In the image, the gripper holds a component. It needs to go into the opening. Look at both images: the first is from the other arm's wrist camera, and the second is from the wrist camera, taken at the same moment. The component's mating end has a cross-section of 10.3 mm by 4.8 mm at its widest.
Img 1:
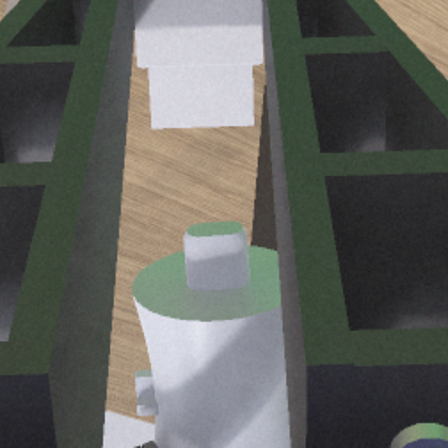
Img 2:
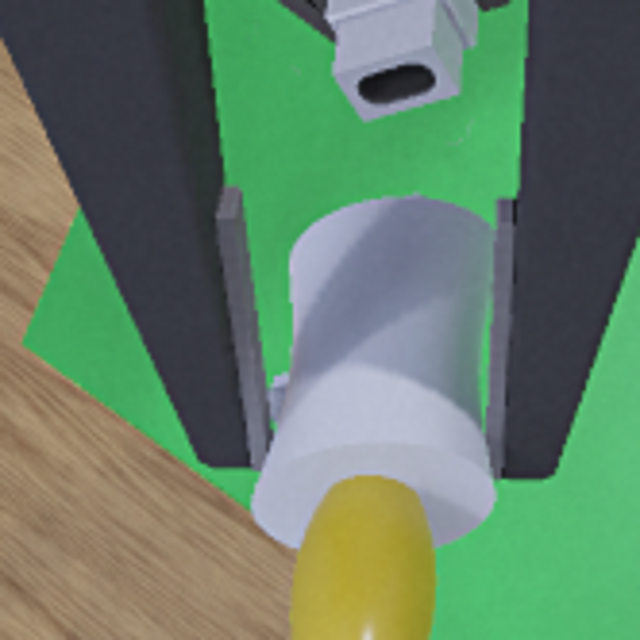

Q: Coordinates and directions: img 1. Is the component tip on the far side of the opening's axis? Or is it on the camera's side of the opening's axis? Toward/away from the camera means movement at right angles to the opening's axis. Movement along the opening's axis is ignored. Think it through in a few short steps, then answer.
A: Img 1: tip at (214, 228), opening at (203, 110)
Img 2: tip at (399, 210), opening at (396, 84)
Let g be the gap along the axis, d the offset away from img 1's camera, and s the offset to the right in img 1
s ≈ 1.1 mm
In img 1 it looks 18.9 mm out along the axis: 0.87 g - 0.49 d = 18.9
In img 2 it looks 16.5 mm out along the axis: 0.68 g + 0.65 d - 0.34 s = 16.5
Solving: g = 22.9 mm, d = 2.0 mm
Final answer: far side

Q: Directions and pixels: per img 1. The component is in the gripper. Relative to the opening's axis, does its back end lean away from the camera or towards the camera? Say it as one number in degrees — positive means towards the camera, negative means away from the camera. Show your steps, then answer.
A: Tip at (214, 228)
30 mm back along its center line: (225, 386)
If it were straight, that would be at (220, 379)
The difference has a component of 8.5 px towards the camera
At about 4.16 px/mm, that's 8.5 / 4.16 = 2.0 mm
Its back end leans asin(2.0 / 30) = 4° that way, so its tip points away from the camera
Final answer: 4

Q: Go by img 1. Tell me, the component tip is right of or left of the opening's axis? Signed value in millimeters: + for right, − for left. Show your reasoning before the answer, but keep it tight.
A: Tip at (214, 228), opening at (203, 110)
Gap along the axis ≈ 22.8 mm
Pushed straight in, it lands at (210, 103)
Its miss has a component of 7.3 px right
Scale that way ≈ 6.48 px/mm
Offset = 7.3 / 6.48 = 1.1 mm
Final answer: 1.1

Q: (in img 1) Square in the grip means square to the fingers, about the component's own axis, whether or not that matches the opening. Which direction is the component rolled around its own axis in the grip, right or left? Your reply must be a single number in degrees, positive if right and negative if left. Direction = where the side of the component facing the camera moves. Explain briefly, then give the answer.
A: Across its tip, its midline runs from (187, 230) to (242, 226)
Square in the fingers, that would run from (189, 236) to (239, 221)
So it's rolled about 22° left
Final answer: -22
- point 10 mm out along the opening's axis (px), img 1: (205, 167)
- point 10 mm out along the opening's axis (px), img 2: (391, 134)
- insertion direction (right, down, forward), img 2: [0.02, -0.81, 0.59]
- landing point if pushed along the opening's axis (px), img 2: (409, 92)
